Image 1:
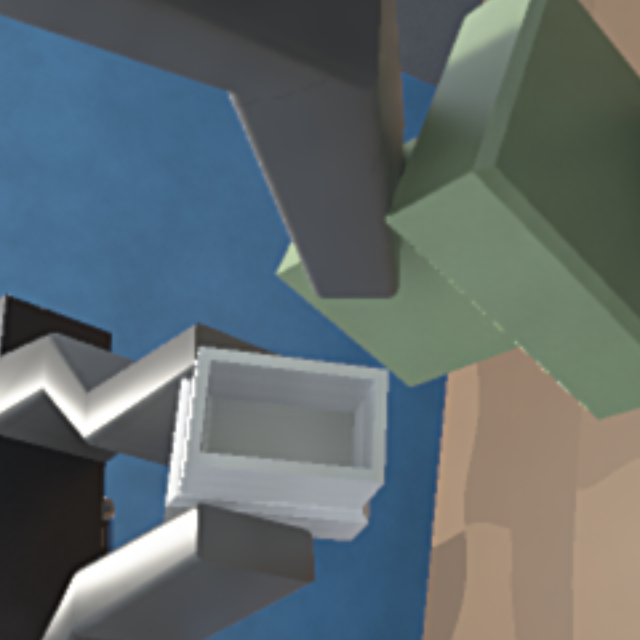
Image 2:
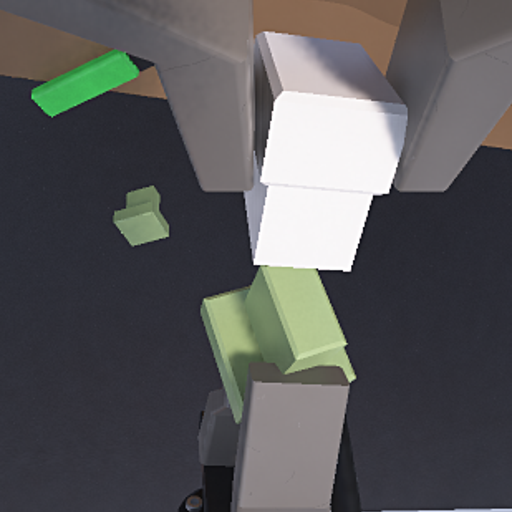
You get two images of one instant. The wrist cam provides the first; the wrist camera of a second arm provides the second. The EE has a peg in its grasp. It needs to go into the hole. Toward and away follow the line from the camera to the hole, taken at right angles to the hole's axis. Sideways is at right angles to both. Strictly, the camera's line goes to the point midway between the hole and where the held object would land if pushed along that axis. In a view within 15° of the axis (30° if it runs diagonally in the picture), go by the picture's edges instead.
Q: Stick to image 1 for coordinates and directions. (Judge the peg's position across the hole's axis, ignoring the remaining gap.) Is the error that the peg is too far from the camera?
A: Yes
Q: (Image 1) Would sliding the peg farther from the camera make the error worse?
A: Yes
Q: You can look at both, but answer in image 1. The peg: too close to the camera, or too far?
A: Too far
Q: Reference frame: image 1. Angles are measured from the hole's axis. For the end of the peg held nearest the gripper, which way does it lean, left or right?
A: right
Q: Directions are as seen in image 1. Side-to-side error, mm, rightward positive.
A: 1.1 mm
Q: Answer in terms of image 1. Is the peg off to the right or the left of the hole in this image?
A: The right
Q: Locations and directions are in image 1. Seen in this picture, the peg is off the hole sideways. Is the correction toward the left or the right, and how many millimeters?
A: Toward the left, 1.1 mm
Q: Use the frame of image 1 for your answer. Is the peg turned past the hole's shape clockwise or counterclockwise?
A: clockwise
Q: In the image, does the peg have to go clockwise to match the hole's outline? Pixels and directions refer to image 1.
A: No.
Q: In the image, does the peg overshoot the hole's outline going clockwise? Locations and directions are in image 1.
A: Yes.
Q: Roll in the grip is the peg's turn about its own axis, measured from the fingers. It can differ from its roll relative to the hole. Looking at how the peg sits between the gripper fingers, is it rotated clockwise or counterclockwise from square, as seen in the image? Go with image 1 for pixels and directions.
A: Clockwise
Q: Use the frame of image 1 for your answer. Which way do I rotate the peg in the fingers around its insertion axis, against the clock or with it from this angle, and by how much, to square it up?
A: Against the clock, 19°
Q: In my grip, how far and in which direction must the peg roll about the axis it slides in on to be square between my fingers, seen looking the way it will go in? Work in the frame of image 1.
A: 19° counterclockwise
